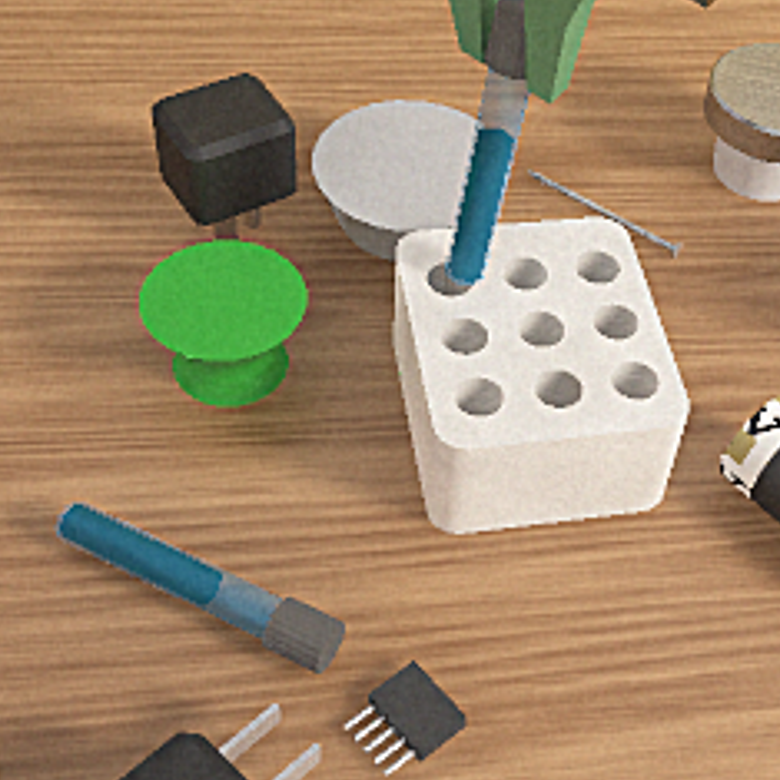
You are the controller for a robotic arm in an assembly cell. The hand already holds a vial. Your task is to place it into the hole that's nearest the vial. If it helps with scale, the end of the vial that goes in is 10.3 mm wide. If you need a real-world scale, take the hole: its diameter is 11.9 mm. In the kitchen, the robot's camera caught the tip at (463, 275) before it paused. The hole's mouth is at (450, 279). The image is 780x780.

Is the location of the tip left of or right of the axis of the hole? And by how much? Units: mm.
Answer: 3 mm right

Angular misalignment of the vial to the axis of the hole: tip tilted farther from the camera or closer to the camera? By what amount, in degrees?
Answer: 12° closer

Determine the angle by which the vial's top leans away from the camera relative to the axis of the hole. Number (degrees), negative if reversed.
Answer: +12

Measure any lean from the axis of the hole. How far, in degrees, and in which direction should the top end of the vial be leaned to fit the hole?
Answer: 7° to the left

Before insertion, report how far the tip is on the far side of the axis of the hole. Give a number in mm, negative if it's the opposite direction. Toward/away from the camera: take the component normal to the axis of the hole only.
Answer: +1

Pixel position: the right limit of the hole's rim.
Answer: (474, 281)

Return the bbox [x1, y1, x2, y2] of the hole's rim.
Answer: [426, 262, 474, 296]

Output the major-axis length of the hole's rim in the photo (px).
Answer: 47

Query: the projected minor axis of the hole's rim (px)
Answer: 34

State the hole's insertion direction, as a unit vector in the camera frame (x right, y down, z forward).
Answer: [-0.10, 0.62, 0.78]

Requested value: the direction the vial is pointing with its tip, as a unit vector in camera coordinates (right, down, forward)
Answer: [-0.22, 0.75, 0.62]

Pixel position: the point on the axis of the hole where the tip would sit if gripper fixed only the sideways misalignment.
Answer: (450, 275)

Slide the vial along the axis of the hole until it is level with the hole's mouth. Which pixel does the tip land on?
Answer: (463, 278)
